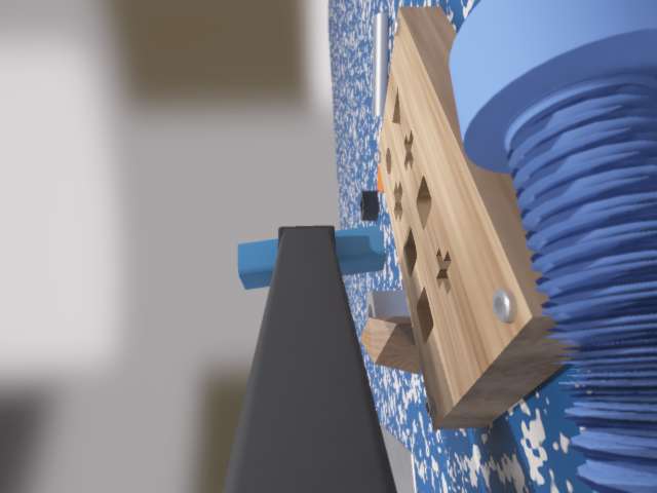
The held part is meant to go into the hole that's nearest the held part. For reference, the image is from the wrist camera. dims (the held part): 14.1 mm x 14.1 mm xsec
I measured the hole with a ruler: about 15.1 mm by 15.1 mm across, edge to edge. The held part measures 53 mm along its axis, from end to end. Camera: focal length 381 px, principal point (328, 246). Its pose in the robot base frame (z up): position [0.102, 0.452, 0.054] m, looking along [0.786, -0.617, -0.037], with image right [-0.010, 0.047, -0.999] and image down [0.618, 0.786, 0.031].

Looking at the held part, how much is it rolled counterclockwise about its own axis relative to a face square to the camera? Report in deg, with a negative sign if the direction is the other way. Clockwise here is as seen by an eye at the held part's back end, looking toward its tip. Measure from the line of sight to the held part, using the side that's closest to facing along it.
33

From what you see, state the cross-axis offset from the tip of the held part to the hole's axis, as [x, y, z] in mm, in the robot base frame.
[2.4, 0.6, 0.0]

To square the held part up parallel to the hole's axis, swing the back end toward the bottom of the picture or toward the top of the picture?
up

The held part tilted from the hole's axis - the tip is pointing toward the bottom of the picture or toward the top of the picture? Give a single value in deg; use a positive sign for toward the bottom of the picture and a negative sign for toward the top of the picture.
-6

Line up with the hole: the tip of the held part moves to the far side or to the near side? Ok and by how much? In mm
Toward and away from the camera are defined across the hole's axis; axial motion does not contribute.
1 mm to the far side

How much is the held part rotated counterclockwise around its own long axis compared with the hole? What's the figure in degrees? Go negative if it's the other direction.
-5

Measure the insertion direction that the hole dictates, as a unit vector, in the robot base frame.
[0.00, 0.00, -1.00]

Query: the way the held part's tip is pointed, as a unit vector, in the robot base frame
[-0.06, -0.09, -0.99]

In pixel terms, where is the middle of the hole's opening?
(409, 251)

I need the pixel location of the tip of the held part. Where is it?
(380, 247)

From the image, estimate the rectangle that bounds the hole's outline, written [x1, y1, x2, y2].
[403, 224, 417, 279]

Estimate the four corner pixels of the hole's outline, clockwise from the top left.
(409, 224), (417, 255), (409, 279), (403, 248)

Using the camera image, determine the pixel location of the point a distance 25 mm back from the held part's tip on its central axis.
(315, 256)

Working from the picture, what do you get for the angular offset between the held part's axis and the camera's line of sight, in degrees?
80

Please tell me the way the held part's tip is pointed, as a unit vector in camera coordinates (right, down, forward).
[0.99, -0.14, 0.04]

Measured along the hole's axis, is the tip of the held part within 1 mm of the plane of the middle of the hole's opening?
no

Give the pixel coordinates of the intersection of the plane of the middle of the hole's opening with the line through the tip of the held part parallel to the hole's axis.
(410, 246)

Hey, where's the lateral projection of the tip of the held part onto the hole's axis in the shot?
(380, 252)

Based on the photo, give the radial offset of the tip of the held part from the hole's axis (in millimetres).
2
